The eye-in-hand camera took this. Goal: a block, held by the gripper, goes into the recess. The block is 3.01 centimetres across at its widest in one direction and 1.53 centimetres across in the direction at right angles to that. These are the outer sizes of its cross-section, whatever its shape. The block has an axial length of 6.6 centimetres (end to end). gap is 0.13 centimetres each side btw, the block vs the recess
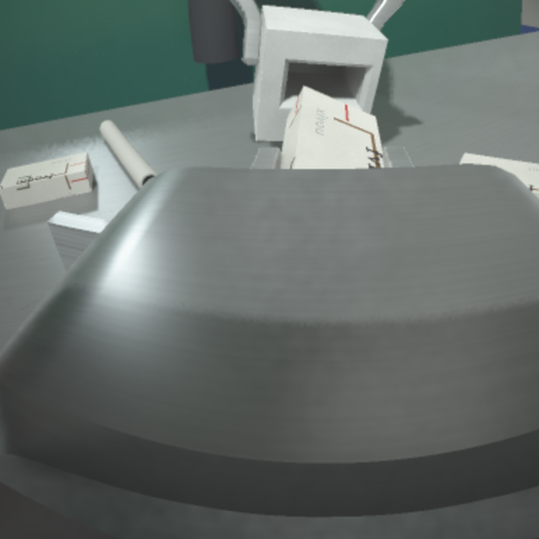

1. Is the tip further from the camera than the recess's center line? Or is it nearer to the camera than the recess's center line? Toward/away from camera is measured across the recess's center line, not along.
further

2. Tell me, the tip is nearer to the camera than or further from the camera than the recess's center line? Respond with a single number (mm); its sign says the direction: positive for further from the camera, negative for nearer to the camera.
+5

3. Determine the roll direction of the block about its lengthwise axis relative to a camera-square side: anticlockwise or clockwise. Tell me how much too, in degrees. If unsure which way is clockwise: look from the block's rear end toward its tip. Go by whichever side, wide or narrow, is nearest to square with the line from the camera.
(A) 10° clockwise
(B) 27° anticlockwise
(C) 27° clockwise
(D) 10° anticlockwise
C

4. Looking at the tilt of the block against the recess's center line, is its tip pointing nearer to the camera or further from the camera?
further

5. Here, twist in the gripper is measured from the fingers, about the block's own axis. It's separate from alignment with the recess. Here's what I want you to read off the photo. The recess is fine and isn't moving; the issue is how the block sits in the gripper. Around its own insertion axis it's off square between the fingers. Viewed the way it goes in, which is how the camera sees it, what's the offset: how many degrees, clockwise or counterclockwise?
27 degrees clockwise

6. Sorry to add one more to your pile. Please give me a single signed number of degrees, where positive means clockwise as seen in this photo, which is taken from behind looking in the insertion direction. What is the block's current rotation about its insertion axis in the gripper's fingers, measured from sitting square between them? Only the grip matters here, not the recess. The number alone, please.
27

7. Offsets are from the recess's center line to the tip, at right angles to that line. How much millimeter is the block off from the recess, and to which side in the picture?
3 mm to the left

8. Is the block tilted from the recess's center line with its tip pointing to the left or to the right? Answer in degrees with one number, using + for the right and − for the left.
+12

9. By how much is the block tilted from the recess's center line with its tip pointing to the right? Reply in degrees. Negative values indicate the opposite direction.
+12

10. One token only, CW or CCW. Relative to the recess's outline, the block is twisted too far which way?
CW

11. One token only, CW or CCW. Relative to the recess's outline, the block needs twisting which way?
CCW

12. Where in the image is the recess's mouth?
x=326, y=86

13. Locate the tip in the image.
x=331, y=116

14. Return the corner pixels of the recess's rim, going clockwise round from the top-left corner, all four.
x=289, y=63, x=368, y=69, x=359, y=107, x=284, y=103

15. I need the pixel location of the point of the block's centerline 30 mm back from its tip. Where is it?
x=332, y=166

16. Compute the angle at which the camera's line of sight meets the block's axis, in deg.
32°

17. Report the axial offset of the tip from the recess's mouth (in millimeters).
14 mm

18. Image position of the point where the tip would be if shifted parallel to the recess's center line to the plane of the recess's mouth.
x=324, y=99

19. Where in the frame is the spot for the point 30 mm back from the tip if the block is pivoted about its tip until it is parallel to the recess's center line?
x=352, y=164
